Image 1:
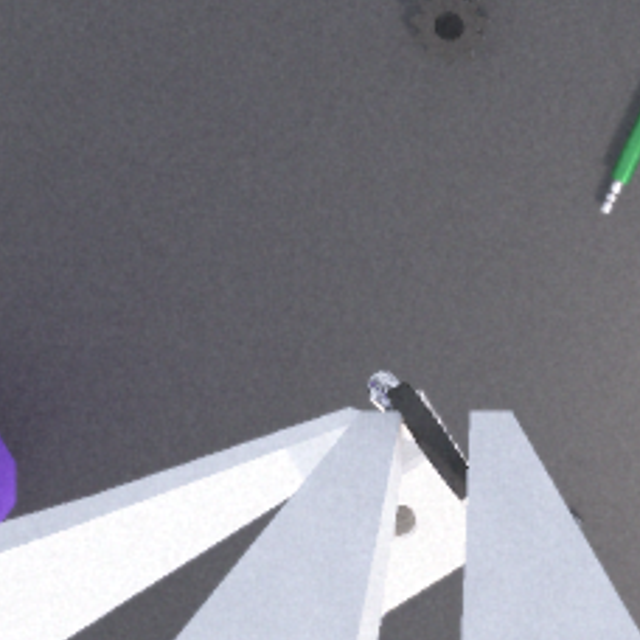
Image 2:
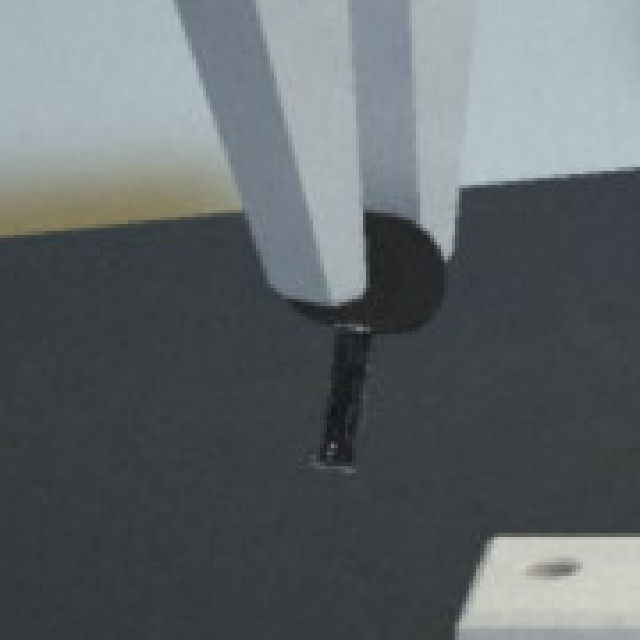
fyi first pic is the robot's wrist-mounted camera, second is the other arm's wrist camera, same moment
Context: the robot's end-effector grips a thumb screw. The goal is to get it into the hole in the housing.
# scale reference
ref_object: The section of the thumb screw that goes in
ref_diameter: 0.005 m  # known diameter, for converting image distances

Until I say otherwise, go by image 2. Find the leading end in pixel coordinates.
(334, 468)
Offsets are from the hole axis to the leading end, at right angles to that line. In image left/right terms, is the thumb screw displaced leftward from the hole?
Yes
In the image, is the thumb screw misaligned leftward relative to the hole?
Yes
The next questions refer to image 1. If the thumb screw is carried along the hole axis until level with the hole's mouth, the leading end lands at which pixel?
(379, 369)
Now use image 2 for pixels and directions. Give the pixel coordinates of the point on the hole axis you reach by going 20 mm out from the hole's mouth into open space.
(545, 377)
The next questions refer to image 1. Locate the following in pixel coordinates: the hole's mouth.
(399, 522)
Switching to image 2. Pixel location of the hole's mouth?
(549, 566)
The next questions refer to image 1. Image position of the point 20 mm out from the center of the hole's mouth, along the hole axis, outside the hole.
(406, 586)
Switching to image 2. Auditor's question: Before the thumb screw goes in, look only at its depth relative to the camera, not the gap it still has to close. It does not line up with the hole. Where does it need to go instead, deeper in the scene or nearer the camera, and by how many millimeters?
Nearer the camera, 15 mm
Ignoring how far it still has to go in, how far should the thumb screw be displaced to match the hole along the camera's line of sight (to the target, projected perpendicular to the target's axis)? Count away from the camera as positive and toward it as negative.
-15 mm
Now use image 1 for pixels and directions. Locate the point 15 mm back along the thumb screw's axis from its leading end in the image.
(414, 421)
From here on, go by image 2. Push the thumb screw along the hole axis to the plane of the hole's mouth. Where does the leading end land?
(339, 533)
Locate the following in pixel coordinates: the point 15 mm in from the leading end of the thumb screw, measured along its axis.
(353, 334)
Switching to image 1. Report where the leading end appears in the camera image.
(381, 386)
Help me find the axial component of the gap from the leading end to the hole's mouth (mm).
8
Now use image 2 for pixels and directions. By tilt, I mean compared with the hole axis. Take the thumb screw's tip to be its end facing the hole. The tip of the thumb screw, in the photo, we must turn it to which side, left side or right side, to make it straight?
right
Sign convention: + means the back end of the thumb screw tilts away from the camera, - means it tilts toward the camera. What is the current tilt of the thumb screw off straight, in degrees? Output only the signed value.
+12
